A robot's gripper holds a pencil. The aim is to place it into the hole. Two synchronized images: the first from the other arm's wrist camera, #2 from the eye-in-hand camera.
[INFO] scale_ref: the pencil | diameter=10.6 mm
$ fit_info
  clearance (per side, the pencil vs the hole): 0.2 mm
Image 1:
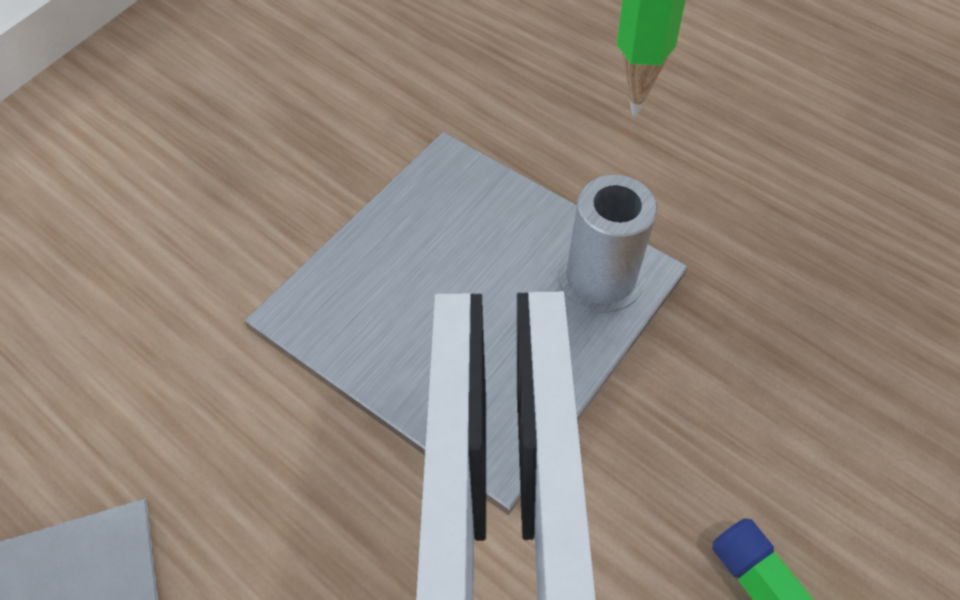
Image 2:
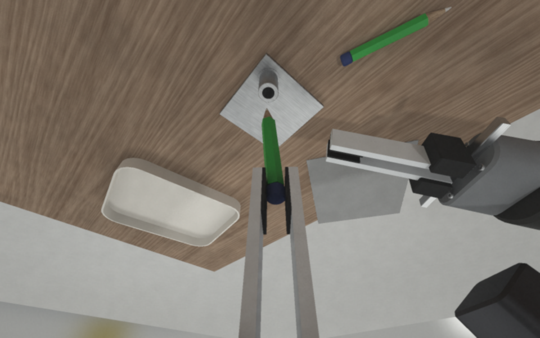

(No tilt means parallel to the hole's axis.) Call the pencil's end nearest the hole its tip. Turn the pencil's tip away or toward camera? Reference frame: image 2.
away

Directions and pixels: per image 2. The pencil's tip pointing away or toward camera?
toward

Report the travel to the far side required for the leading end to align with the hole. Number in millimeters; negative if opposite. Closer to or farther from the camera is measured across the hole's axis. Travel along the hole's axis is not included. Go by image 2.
-0.3

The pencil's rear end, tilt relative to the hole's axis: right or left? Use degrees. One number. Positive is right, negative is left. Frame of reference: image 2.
4

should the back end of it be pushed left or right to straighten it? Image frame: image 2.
left

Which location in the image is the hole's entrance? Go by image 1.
[617, 203]

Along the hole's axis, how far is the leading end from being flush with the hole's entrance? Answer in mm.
26.5 mm

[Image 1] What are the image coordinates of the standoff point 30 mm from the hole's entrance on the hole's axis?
[640, 104]

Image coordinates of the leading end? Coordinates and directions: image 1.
[634, 114]

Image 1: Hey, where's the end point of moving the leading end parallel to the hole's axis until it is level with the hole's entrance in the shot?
[615, 200]

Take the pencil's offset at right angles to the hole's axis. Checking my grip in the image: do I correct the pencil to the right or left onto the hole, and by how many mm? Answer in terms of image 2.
Right, 1.1 mm

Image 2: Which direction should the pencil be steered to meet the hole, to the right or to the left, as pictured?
It should be steered to the right.

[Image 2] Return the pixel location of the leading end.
[266, 108]

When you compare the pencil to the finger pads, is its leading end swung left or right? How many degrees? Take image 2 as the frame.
Left, 4°

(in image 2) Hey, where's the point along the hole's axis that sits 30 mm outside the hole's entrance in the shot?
[268, 110]

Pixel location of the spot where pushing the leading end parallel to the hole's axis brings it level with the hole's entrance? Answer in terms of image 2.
[267, 93]

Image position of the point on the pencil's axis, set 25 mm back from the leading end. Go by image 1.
[651, 16]

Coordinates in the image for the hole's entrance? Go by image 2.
[268, 93]
